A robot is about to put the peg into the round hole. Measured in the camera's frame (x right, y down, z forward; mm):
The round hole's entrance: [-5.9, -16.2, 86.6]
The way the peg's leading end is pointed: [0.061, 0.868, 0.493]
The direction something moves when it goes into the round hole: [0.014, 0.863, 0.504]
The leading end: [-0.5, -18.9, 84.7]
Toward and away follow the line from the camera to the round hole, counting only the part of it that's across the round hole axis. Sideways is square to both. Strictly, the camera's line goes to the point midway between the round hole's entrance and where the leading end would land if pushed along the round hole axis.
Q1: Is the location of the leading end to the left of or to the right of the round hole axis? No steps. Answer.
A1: right

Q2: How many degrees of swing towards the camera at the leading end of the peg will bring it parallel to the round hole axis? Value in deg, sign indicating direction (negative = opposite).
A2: -1

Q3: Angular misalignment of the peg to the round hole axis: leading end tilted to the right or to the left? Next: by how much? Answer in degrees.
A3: right, 3°

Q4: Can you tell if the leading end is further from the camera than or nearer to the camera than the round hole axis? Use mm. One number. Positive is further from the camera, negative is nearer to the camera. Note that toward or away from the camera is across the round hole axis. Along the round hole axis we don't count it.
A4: -1
